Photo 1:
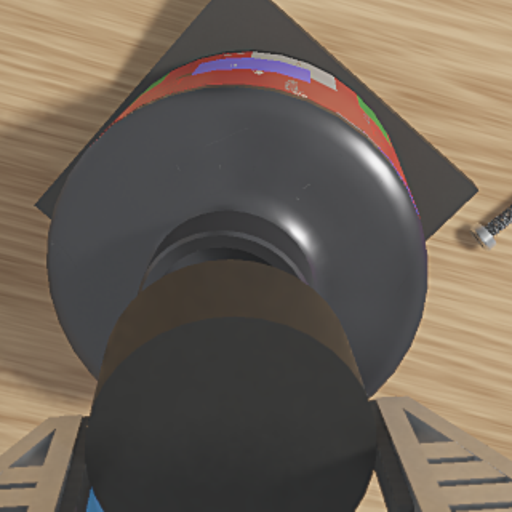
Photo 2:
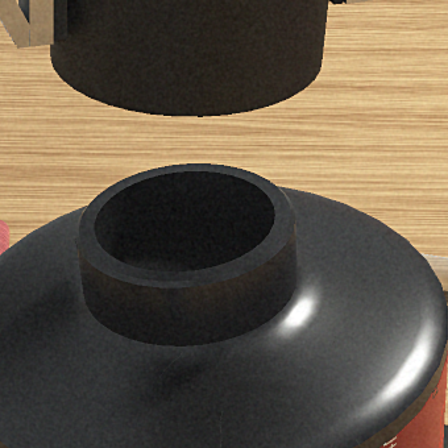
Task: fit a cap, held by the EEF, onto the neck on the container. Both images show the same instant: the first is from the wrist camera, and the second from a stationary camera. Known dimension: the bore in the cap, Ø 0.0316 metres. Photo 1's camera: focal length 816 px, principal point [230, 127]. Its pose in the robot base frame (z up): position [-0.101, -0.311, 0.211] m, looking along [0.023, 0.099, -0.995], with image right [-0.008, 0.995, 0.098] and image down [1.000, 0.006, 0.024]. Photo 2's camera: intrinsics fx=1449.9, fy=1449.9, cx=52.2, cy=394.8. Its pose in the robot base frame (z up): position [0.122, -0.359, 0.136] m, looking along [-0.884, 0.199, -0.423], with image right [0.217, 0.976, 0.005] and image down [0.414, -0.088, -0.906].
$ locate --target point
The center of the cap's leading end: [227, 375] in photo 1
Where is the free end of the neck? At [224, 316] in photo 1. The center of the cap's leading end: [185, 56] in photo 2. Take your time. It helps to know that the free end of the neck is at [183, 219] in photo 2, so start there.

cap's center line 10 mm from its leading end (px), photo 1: [229, 415]
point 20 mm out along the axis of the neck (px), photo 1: [210, 379]
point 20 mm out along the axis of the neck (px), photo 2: [172, 92]
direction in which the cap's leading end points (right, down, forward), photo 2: [0.01, 0.79, 0.61]
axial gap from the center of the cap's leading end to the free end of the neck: 23.3 mm
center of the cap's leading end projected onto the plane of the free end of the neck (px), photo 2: [197, 204]
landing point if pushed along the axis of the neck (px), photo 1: [240, 303]

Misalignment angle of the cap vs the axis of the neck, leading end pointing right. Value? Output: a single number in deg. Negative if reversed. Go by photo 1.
-7

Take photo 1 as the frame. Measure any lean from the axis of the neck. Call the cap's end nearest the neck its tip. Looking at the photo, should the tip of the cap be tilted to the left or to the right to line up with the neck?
To the right.

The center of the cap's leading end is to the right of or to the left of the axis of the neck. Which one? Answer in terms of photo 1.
right

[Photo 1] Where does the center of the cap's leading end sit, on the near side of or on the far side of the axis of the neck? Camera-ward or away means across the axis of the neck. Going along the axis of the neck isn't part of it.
near side

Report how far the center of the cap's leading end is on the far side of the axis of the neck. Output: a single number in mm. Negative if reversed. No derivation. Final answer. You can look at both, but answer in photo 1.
-3.2

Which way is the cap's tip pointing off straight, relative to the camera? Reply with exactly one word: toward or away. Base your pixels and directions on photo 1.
away

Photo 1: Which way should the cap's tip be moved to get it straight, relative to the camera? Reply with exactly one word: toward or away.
toward

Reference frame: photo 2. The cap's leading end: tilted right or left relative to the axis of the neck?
left

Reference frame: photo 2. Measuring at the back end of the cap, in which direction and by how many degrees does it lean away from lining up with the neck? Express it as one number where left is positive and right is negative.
-7°
